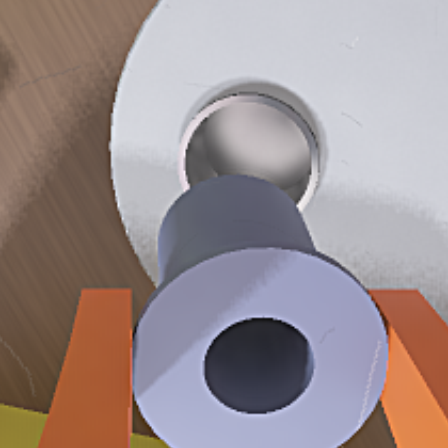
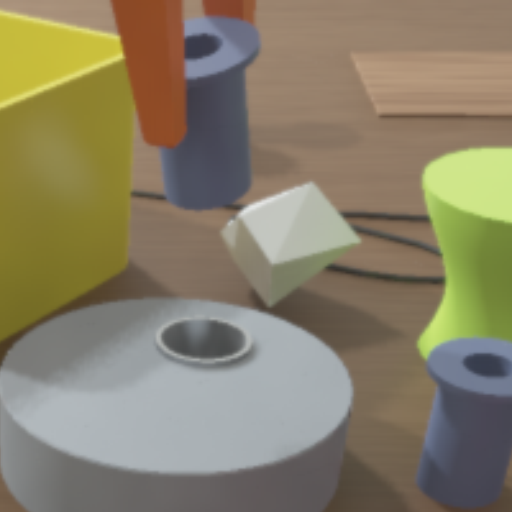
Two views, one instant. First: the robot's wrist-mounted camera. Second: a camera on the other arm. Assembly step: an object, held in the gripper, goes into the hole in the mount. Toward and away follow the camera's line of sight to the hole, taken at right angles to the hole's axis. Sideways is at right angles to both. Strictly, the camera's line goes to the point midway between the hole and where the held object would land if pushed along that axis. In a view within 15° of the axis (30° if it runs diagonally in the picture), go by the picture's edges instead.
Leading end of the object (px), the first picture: [232, 245]
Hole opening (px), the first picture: [247, 165]
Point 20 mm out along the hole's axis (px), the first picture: [231, 196]
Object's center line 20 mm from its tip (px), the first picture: [246, 310]
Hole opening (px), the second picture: [203, 338]
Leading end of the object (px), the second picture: [208, 186]
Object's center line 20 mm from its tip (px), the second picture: [200, 105]
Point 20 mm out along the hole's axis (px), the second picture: [210, 265]
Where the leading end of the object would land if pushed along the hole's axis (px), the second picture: [194, 342]
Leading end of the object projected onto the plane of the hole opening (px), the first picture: [264, 173]
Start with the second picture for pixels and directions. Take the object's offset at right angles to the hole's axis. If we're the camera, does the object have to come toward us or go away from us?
away from us
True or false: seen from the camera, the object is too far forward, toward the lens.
True
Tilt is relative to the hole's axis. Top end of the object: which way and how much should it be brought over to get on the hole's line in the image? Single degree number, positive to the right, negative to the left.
9°
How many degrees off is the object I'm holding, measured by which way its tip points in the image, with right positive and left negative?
9°
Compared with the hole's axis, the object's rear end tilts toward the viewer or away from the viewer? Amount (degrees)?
10° toward
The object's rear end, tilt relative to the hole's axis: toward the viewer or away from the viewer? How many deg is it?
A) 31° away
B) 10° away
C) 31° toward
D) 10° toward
D
